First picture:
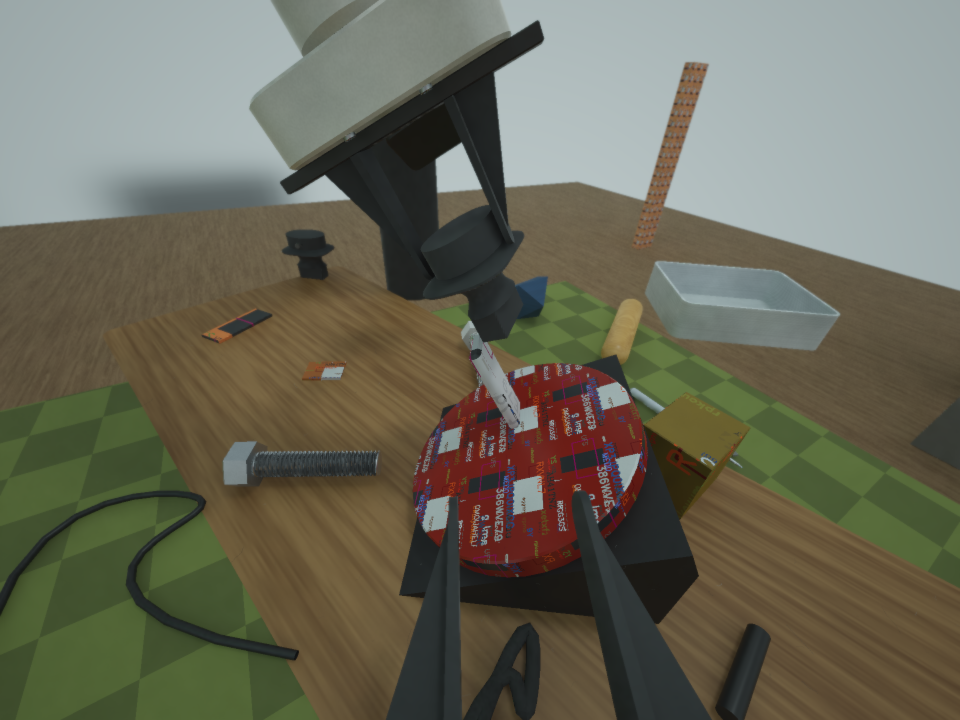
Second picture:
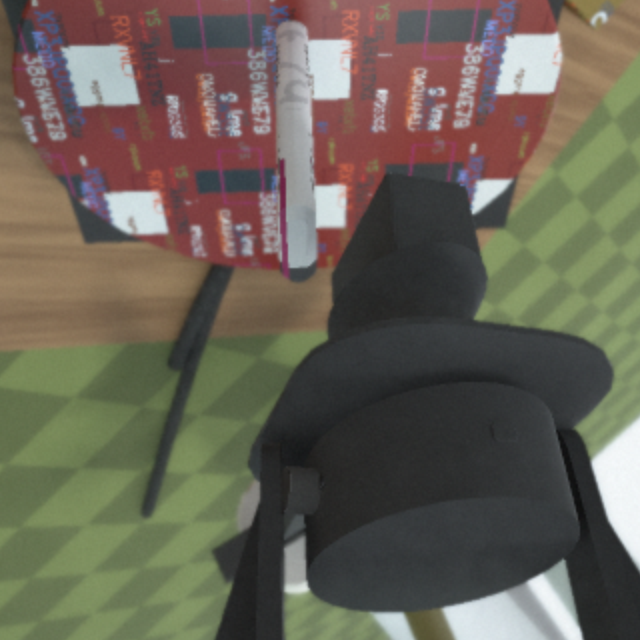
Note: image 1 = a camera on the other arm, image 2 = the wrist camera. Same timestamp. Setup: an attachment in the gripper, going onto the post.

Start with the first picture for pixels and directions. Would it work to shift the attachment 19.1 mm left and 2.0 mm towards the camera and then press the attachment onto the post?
Not yet. Turn the attachment 17 degrees counterclockwise, as seen from its tail end. Then make that move, and push it straight on.

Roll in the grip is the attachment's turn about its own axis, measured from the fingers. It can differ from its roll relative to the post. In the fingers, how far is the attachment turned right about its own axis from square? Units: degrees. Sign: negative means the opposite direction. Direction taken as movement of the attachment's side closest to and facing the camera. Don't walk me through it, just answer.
-17
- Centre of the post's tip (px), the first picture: [475, 344]
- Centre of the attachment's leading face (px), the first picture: [503, 322]
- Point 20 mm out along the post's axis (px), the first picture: [458, 314]
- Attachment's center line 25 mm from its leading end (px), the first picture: [484, 283]
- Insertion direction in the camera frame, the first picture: [0.43, 0.75, 0.50]
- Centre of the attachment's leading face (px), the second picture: [394, 233]
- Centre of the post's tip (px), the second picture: [297, 252]
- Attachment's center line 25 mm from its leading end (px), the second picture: [411, 358]
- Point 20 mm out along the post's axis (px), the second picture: [300, 347]
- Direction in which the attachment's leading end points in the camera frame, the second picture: [-0.06, -0.72, 0.69]
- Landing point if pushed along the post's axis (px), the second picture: [393, 223]
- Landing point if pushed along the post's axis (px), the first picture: [505, 326]

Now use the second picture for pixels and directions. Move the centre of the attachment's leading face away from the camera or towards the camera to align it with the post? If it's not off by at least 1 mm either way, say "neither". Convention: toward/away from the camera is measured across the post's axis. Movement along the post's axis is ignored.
Away

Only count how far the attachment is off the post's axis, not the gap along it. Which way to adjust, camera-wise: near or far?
Far.
